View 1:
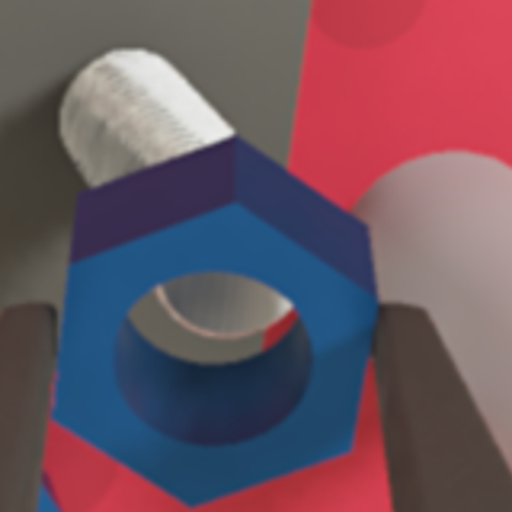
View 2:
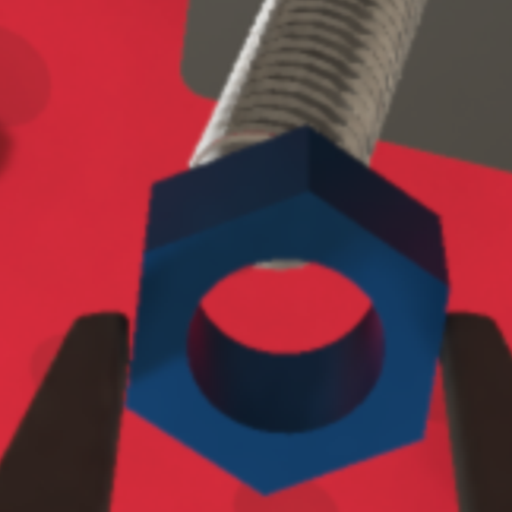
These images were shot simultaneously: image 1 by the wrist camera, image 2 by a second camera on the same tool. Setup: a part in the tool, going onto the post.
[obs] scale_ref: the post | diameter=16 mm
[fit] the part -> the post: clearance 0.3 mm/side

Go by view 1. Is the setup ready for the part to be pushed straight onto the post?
No. Tilt the part's rear end 13° right and 10° up in the image, pivoting on its leading end. Move the part 4 mm right and 1 mm down in the image. Then guide it straight on.
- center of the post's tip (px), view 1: (234, 260)
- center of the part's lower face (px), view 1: (212, 281)
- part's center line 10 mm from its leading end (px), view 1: (212, 338)
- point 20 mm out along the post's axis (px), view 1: (290, 335)
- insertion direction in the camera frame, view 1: [-0.23, -0.23, 0.95]
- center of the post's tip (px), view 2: (264, 205)
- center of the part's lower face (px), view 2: (285, 271)
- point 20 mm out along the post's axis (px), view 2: (209, 340)
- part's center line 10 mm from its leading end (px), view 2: (285, 327)
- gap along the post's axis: 8 mm
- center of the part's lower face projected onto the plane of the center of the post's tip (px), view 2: (305, 219)
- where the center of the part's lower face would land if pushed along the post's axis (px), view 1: (193, 253)
